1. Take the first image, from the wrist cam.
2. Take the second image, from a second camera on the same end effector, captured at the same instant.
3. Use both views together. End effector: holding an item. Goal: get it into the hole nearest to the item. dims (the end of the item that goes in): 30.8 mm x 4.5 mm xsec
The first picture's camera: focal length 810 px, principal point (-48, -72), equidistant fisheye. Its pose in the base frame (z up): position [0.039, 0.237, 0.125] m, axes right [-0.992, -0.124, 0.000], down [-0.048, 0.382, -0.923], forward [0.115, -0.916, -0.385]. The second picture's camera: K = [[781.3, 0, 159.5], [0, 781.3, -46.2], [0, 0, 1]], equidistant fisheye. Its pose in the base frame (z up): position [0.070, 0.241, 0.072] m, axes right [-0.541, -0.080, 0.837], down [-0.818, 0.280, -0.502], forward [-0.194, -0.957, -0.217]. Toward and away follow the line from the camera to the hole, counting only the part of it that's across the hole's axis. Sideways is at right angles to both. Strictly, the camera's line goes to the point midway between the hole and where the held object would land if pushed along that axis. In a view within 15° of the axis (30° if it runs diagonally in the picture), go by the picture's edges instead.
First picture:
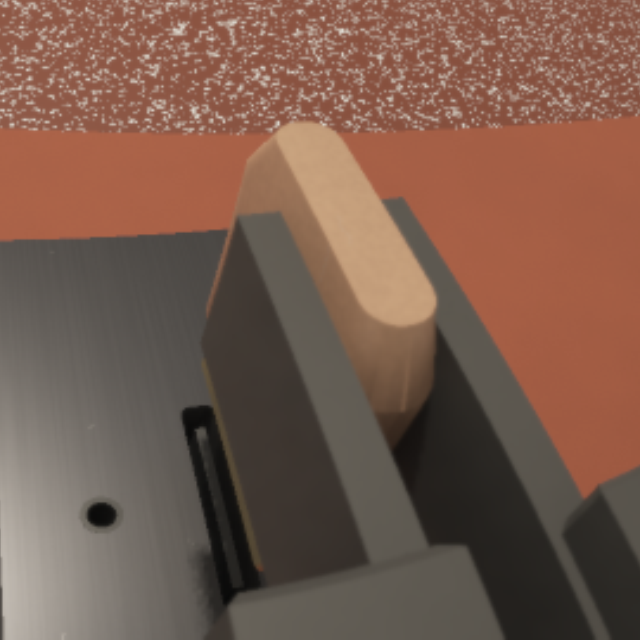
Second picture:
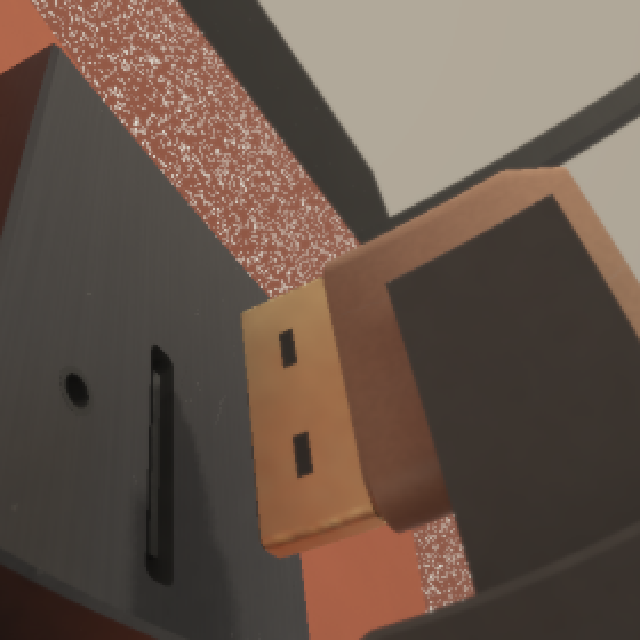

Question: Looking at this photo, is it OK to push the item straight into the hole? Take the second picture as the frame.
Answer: Yes. It's lined up and straight, so push it straight in.
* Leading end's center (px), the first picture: (244, 456)
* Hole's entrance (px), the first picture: (220, 501)
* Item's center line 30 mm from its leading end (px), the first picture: (321, 286)
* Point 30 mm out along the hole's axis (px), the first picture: (287, 364)
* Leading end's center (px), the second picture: (258, 425)
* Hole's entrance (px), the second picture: (161, 456)
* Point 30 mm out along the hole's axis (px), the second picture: (421, 358)
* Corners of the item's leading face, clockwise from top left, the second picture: (238, 308), (257, 328), (281, 562), (258, 548)
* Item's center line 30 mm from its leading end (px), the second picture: (532, 304)
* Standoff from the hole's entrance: 11.9 mm
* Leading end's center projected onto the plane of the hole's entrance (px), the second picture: (161, 457)
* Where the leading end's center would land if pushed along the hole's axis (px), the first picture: (220, 502)
